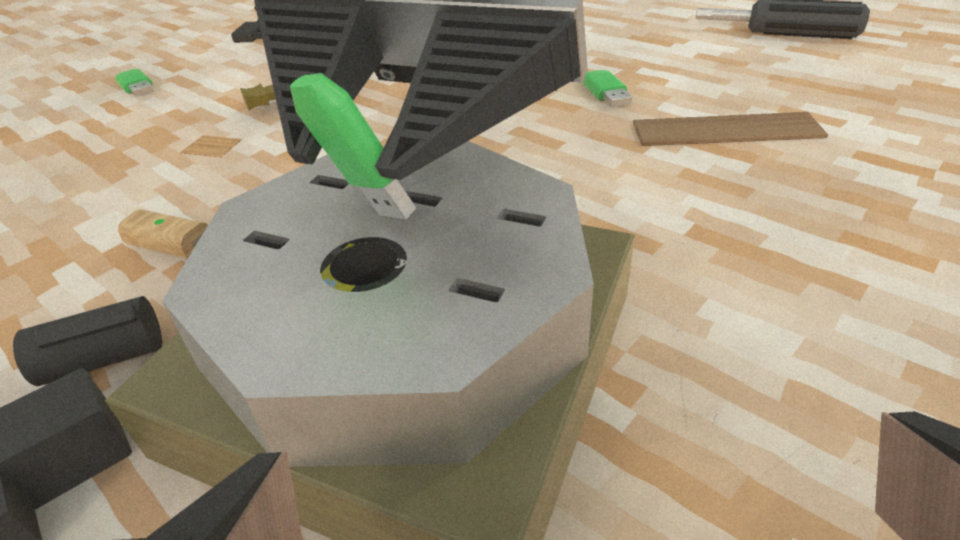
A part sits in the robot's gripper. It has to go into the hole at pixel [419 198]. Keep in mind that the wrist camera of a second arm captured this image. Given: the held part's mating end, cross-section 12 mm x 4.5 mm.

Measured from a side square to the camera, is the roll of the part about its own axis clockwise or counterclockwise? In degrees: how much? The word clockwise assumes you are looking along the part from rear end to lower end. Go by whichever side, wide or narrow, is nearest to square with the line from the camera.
27° counterclockwise
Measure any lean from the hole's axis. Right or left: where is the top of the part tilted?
left
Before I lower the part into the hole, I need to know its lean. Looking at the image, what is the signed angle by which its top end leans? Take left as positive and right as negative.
22°
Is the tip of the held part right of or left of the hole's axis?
left
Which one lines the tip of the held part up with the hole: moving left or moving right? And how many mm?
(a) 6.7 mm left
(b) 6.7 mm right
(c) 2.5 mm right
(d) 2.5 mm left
b
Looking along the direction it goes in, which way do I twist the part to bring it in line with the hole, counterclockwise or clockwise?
Twist it 16° counterclockwise.
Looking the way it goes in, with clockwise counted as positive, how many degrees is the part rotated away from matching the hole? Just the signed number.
+16
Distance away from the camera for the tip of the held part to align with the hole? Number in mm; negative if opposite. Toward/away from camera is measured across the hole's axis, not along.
11.3
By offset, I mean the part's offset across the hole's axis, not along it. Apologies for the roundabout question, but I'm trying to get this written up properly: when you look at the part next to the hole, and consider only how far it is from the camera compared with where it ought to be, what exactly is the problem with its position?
It's too close to the camera
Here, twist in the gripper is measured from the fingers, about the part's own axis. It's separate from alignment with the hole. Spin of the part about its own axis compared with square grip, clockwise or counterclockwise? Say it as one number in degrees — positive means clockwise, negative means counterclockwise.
14
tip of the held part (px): (397, 211)
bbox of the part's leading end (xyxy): [379, 204, 416, 220]
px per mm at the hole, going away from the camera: 1.9
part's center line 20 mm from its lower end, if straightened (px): (385, 145)
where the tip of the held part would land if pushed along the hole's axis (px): (399, 224)
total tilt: 22°
